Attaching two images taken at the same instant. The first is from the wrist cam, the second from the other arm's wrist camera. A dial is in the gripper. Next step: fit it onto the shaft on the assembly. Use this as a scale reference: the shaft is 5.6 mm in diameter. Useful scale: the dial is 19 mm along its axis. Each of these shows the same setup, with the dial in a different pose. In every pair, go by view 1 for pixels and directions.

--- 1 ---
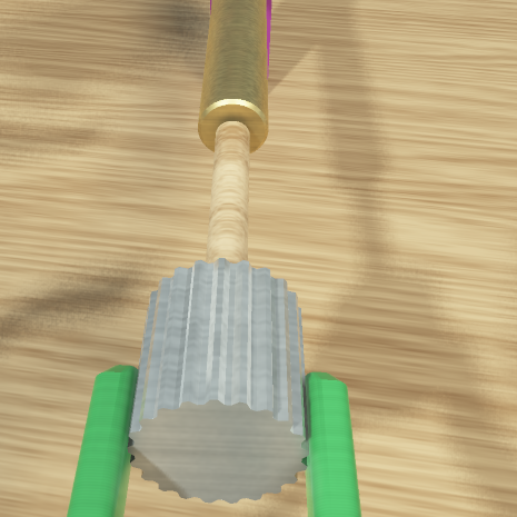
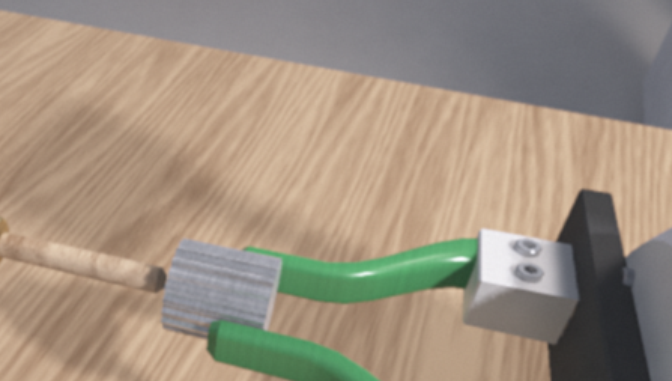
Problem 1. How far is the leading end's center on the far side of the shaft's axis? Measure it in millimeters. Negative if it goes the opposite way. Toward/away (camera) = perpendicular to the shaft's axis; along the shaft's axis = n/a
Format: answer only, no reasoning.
0.0
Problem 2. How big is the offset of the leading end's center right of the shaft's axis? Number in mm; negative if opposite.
0.0
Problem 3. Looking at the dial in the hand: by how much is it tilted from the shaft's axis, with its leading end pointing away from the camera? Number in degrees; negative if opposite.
0

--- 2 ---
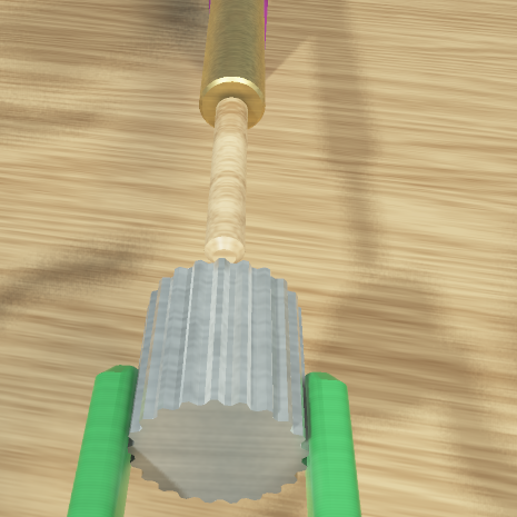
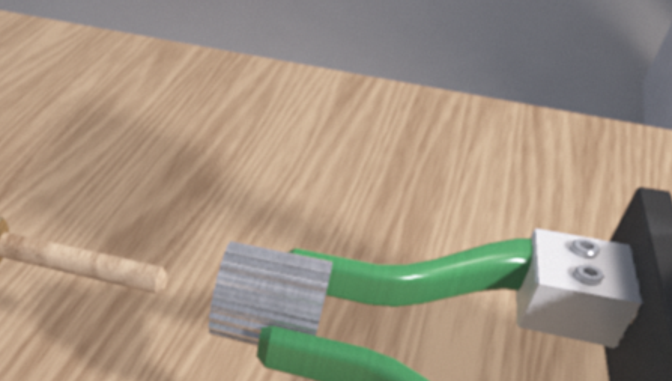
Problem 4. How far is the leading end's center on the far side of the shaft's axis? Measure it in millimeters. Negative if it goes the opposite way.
-1.4
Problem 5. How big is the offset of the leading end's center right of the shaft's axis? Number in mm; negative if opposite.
+0.4
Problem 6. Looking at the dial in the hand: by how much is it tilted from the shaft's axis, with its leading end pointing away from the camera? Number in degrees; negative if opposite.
0

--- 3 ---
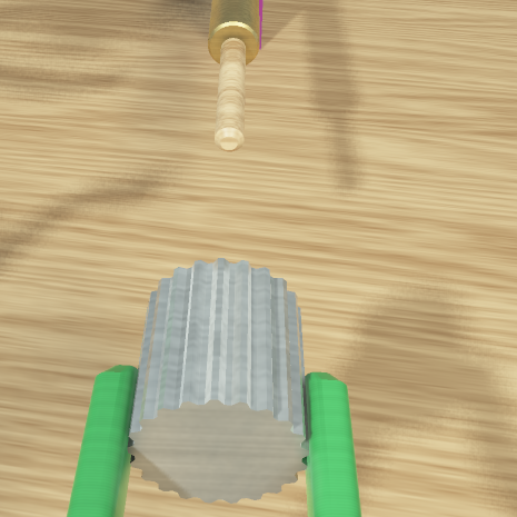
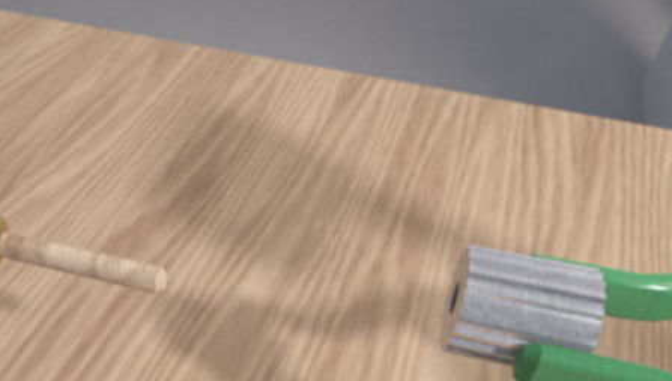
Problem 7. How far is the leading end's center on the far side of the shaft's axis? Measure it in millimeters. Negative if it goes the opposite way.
-10.9
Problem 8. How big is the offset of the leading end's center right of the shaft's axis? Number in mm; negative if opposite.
+0.4
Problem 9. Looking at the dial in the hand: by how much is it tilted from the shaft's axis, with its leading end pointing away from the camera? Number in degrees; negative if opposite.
0

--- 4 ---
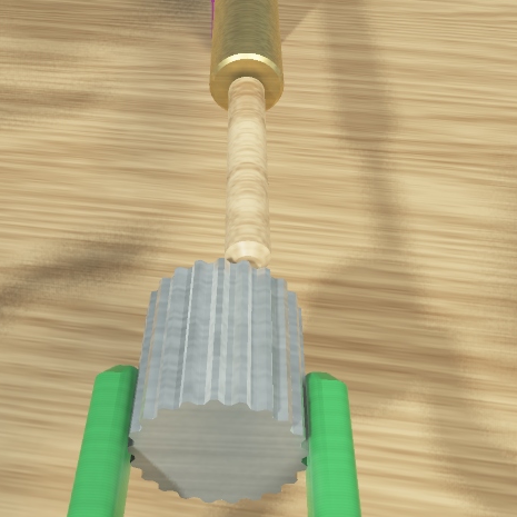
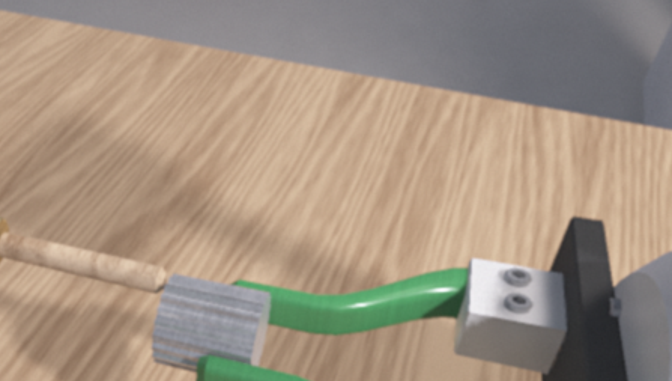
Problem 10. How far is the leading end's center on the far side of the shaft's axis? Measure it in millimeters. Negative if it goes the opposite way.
+7.4
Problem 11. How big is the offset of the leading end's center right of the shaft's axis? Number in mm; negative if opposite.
-2.8
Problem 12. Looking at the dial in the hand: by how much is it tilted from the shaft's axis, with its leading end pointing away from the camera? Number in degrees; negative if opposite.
+2

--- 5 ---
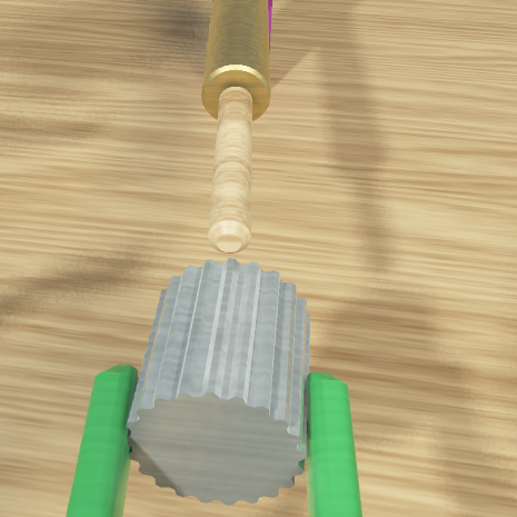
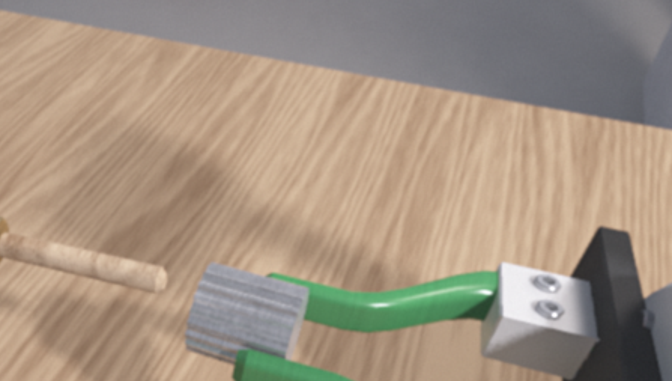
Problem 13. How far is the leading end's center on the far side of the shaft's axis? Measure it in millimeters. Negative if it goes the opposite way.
+5.3
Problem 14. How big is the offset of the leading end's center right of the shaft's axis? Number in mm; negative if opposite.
+0.9
